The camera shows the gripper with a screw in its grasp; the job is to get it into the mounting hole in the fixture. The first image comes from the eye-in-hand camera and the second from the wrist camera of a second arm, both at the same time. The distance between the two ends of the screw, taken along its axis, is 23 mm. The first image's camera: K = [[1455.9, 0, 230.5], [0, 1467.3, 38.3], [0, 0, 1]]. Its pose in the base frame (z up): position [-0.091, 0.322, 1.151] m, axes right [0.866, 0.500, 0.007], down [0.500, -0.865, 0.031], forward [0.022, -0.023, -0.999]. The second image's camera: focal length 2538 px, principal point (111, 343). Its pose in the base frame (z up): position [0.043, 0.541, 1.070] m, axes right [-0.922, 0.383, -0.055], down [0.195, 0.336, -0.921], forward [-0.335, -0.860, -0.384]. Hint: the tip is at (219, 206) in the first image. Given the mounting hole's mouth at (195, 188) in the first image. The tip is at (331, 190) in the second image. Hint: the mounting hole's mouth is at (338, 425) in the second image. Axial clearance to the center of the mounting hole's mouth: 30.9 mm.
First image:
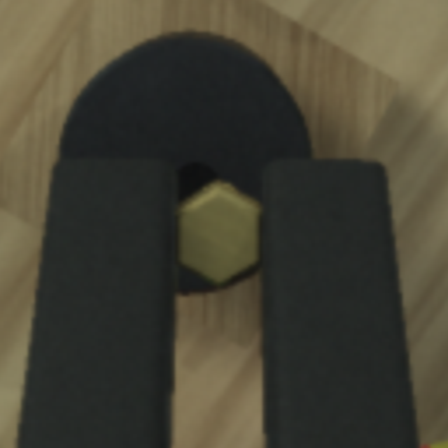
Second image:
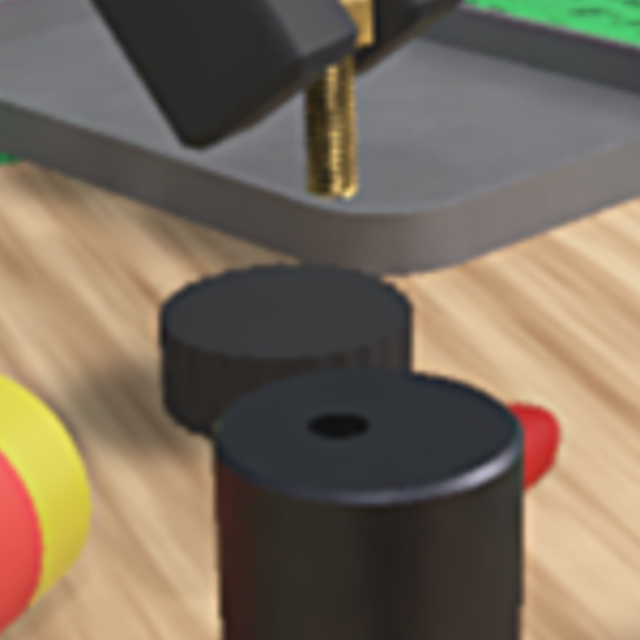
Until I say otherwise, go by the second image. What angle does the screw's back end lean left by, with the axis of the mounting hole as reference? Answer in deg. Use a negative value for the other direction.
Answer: 0
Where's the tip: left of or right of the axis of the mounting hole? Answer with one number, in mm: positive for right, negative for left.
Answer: 0
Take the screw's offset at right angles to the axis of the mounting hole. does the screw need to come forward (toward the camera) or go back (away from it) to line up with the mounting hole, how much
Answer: back, 4 mm
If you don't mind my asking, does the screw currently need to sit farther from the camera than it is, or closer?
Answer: farther
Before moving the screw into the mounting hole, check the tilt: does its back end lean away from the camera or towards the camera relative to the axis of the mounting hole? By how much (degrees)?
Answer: 0°
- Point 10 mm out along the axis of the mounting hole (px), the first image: (194, 198)
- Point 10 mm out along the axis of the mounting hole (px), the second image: (336, 348)
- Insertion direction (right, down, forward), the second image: [0.06, 0.92, 0.38]
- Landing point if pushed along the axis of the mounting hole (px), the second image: (337, 439)
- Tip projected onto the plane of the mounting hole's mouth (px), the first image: (219, 174)
